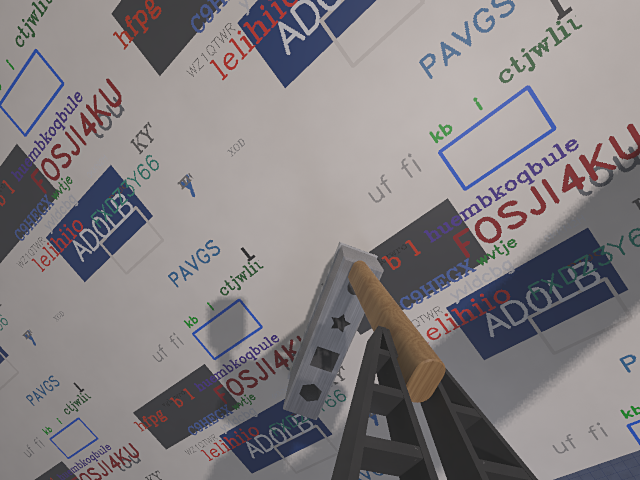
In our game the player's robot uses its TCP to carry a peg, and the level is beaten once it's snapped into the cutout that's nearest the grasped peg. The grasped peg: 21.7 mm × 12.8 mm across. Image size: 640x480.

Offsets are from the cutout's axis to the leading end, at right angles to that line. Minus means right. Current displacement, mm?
-3.1 mm
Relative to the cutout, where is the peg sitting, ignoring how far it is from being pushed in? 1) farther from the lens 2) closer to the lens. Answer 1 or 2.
2
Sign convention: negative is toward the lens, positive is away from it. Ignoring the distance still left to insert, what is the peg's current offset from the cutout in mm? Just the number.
-10.9
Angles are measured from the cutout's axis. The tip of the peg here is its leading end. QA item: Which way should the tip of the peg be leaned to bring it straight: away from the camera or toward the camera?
The tip should be leaned 4.3° away from the camera.
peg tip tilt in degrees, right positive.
-6.6
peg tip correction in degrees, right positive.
6.6
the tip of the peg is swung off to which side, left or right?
left
